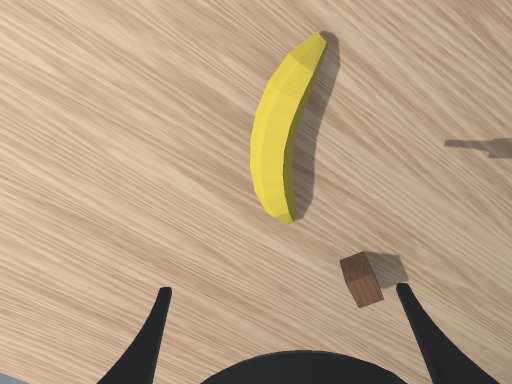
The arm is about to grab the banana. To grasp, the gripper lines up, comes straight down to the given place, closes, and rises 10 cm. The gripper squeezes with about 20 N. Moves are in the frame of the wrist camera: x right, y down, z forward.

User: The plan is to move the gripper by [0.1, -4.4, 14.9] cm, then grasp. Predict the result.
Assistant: It's held firmly, and lifts cleanly.

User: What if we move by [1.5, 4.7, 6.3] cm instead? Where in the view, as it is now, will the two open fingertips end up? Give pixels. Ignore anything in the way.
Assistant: [224, 352] and [383, 349]

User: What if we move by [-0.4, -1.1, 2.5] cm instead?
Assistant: [174, 251] and [368, 248]
